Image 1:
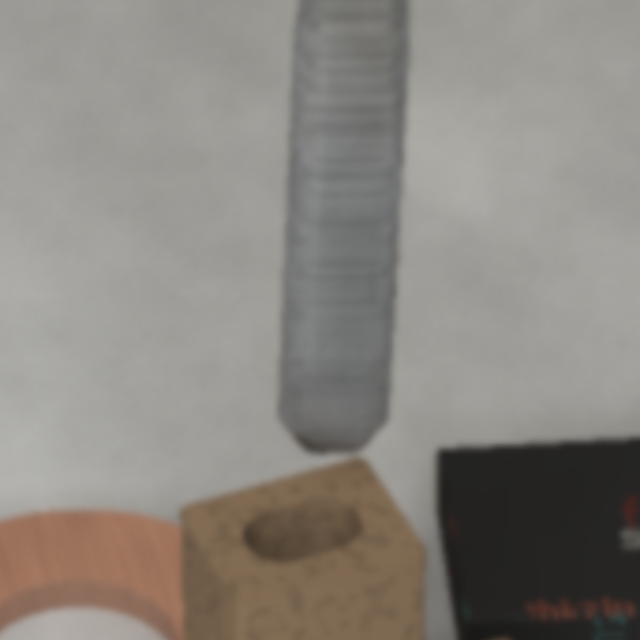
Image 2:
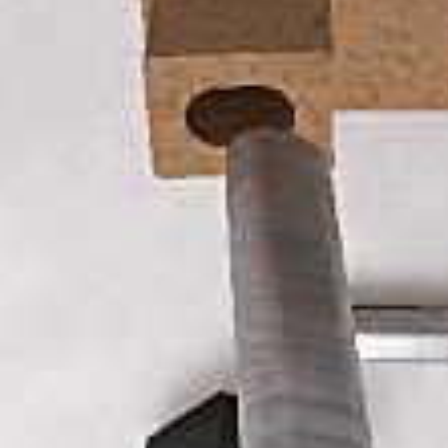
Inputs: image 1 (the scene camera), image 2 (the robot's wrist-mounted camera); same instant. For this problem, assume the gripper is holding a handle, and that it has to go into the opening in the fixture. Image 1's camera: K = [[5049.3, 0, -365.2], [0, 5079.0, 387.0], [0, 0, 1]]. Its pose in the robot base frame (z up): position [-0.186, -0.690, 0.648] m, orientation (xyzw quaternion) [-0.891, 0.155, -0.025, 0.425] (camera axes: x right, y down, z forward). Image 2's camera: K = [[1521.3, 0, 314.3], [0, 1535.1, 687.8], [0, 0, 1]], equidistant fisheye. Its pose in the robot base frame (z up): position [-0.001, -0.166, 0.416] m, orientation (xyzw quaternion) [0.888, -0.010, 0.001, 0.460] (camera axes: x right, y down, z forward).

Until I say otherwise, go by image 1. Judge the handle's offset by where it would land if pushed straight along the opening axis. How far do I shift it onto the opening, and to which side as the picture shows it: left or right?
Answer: 3 mm to the left
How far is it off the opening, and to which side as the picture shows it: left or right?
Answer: 3 mm to the right
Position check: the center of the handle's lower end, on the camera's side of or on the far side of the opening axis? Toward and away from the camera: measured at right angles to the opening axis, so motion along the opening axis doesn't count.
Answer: far side
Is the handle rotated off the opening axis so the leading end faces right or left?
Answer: left
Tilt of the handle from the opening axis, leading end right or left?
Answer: left
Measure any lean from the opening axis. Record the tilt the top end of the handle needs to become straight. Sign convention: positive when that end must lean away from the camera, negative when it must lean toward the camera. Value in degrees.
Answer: -4.4°
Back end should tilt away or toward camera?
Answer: toward
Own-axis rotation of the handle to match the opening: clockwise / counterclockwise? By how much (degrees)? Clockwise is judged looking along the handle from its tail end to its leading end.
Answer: counterclockwise, 19.1 degrees
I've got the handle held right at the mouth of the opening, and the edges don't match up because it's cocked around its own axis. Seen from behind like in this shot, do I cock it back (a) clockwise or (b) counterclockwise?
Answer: b
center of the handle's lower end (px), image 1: (331, 442)
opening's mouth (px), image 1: (302, 530)
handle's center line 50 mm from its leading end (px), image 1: (349, 78)
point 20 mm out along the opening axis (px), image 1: (302, 400)
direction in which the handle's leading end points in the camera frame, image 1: [0.04, 0.81, 0.58]
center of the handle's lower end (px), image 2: (275, 146)
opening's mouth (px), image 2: (240, 116)
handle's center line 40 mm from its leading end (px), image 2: (296, 347)
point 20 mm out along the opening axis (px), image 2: (235, 208)
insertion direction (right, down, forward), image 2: [-0.01, -0.82, 0.58]
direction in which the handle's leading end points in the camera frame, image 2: [-0.07, -0.78, 0.62]
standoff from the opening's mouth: 10 mm
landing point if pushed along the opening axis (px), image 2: (276, 101)
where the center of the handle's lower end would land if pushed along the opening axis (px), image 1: (331, 508)
